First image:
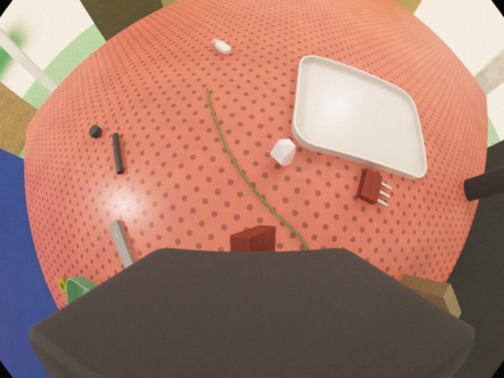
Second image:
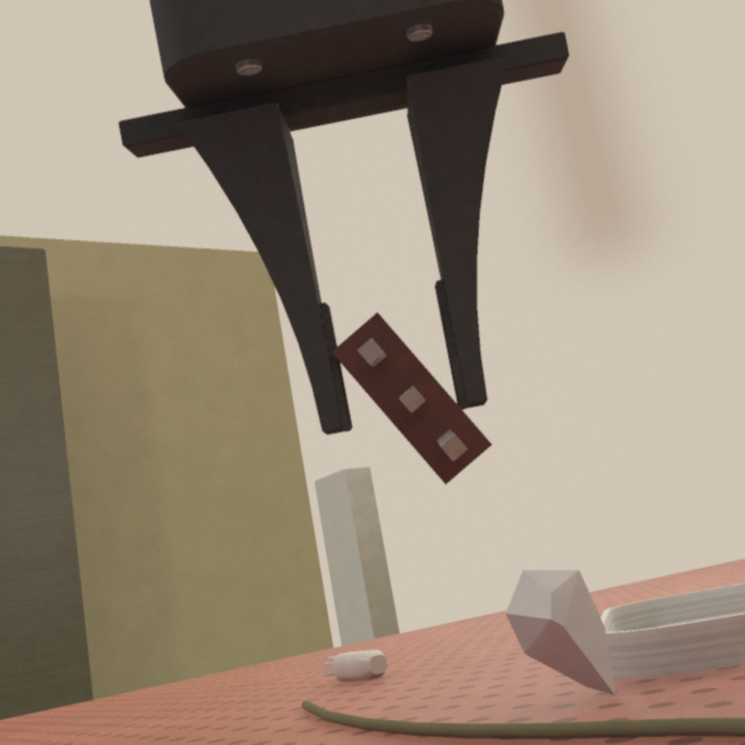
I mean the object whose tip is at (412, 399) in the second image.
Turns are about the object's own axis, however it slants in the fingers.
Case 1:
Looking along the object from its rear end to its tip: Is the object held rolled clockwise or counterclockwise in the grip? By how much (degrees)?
clockwise, 30°

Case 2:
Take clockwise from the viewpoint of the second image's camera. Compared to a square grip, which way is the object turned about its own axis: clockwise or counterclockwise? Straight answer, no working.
counterclockwise

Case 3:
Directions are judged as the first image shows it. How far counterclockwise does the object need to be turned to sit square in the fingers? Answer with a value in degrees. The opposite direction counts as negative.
30
